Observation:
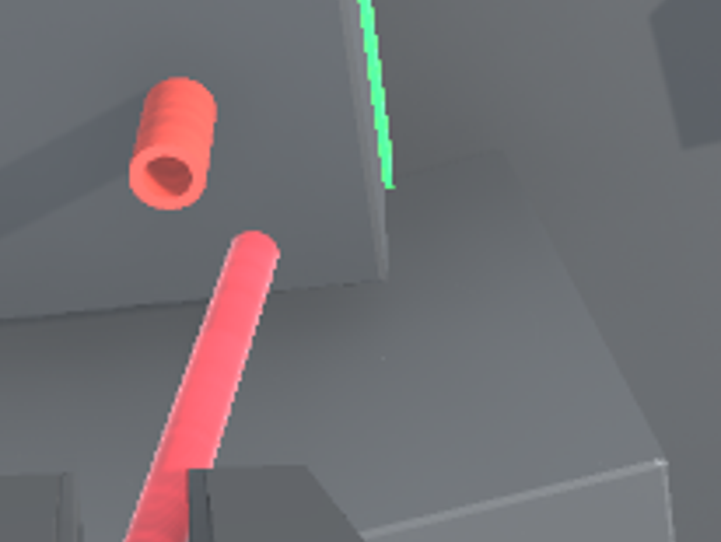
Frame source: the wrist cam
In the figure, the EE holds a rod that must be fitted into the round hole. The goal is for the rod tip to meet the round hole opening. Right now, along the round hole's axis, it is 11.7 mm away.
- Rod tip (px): (254, 251)
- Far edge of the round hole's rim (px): (164, 198)
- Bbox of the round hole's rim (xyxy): [142, 156, 192, 198]
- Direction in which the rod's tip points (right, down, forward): [0.29, -0.62, 0.73]
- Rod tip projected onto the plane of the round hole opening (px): (260, 181)

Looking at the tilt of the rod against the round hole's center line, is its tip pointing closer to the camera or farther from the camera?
Closer

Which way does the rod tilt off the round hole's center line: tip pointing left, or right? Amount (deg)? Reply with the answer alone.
8° right

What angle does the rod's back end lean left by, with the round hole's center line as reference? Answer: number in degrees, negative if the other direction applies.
8

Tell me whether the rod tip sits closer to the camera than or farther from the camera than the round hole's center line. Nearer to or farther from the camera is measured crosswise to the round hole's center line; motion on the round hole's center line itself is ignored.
Closer

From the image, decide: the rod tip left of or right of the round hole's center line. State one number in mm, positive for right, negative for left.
9.2
